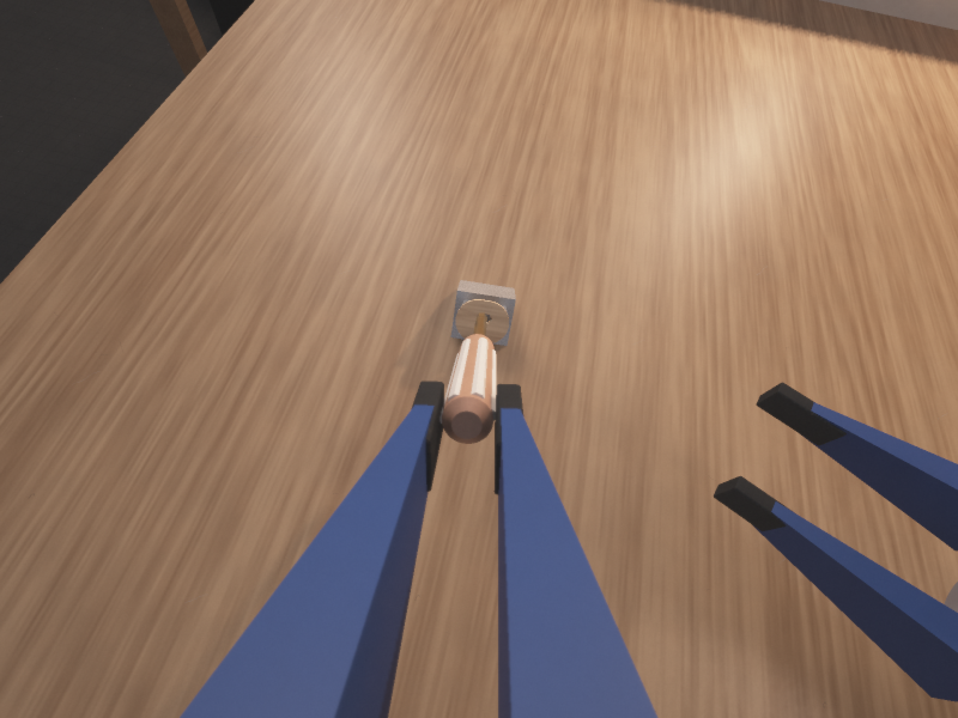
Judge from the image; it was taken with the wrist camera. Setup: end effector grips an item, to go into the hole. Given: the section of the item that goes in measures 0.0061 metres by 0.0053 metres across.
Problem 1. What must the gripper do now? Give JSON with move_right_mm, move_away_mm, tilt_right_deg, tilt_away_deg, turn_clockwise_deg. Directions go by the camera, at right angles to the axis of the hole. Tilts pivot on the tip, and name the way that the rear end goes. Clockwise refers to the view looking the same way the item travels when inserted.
{"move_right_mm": 2.7, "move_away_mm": 12.7, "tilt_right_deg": 0, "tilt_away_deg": 6, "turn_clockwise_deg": 7}
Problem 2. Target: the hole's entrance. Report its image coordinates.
[486, 318]
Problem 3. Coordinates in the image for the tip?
[481, 317]
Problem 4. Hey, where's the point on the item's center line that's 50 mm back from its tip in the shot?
[478, 340]
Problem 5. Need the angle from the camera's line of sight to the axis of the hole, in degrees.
18.6 degrees
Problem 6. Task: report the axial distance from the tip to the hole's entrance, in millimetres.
36 mm
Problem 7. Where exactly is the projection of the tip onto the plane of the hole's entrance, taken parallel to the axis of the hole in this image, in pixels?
[483, 299]
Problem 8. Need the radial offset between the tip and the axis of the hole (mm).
13 mm
